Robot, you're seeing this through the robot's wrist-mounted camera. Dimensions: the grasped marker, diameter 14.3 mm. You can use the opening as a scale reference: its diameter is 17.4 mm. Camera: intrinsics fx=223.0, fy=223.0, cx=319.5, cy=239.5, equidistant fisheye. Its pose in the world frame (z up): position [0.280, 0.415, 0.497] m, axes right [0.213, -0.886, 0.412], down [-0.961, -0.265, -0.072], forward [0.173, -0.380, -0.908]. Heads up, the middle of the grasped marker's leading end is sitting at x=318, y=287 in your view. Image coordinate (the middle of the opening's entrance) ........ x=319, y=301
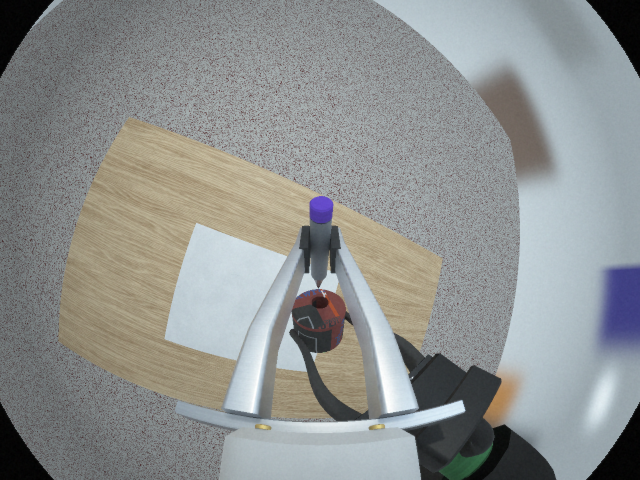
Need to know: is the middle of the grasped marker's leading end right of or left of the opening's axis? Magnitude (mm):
left, 1 mm
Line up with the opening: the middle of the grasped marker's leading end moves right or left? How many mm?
right, 1 mm
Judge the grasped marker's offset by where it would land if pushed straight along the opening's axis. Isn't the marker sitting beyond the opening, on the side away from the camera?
Yes
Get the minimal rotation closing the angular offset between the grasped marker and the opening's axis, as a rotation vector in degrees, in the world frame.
[-5, 19, -8]
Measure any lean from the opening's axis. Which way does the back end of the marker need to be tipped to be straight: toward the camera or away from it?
The back end needs to be tipped away from the camera.
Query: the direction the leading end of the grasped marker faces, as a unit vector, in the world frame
[-0.47, -0.44, -0.76]
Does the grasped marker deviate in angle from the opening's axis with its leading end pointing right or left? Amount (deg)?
left, 1°
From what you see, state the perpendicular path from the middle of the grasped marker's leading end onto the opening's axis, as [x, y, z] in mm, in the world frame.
[-4.2, 0.1, 5.9]
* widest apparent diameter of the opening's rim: 17 px
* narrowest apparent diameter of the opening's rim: 12 px
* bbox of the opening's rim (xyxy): [311, 295, 328, 307]
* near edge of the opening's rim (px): x=319, y=307
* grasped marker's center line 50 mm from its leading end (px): x=319, y=260
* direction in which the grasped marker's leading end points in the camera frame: [-0.02, 0.62, 0.78]
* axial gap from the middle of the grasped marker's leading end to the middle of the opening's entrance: 12 mm
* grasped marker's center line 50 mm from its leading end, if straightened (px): x=318, y=244
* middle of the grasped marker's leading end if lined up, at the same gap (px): x=319, y=292
